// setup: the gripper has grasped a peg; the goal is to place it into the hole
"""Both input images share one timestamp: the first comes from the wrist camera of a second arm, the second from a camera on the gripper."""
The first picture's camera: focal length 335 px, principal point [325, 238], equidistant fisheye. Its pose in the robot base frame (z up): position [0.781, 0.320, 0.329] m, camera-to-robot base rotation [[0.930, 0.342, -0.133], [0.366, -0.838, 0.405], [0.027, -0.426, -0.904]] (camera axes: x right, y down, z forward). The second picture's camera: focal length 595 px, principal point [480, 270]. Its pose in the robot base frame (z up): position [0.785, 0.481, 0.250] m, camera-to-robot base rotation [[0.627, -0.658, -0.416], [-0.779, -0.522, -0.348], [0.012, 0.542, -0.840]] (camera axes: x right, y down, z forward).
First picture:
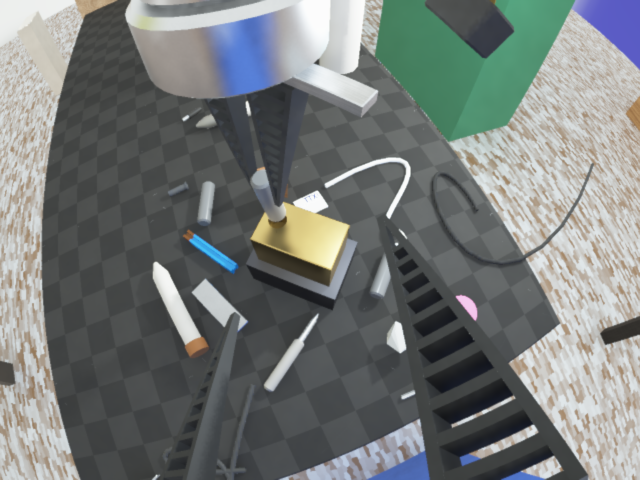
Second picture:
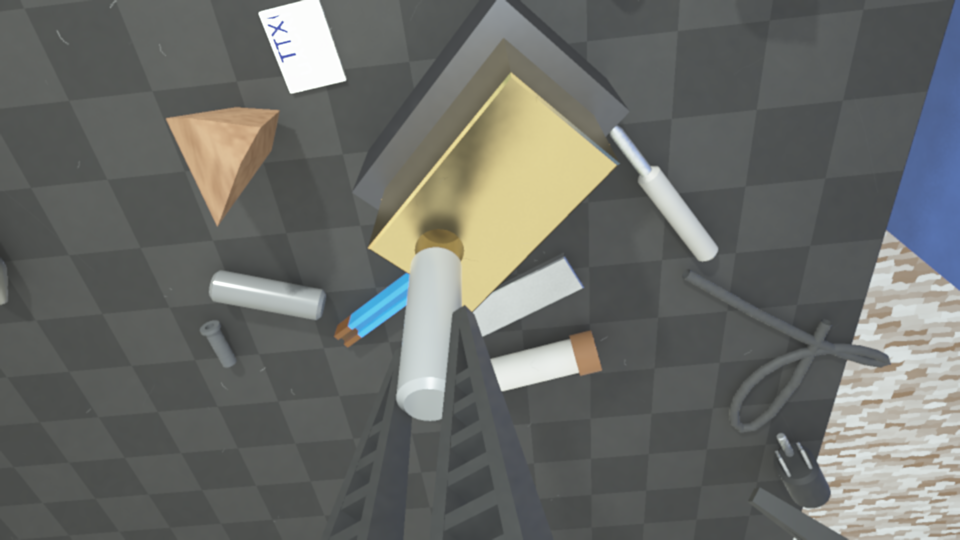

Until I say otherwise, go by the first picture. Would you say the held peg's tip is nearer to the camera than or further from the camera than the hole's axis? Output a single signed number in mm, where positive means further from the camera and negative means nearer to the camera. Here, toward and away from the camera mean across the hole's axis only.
1
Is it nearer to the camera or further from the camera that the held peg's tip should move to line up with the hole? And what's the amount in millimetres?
nearer, 1 mm
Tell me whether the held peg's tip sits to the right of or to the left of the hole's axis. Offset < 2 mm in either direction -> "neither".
neither
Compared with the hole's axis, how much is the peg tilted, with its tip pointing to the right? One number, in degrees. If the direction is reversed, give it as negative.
6
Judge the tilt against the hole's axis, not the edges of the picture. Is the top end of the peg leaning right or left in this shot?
Left.
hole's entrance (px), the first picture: [277, 219]
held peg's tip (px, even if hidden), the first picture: [276, 213]
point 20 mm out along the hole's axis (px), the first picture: [274, 207]
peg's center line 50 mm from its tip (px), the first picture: [261, 180]
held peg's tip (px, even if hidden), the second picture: [436, 264]
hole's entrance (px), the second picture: [439, 250]
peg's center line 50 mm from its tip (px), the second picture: [429, 394]
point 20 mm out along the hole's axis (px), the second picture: [436, 286]
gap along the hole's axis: 9 mm
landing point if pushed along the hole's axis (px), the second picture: [437, 249]
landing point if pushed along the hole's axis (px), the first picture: [278, 219]
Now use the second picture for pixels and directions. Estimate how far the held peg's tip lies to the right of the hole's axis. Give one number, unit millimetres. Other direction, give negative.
-1
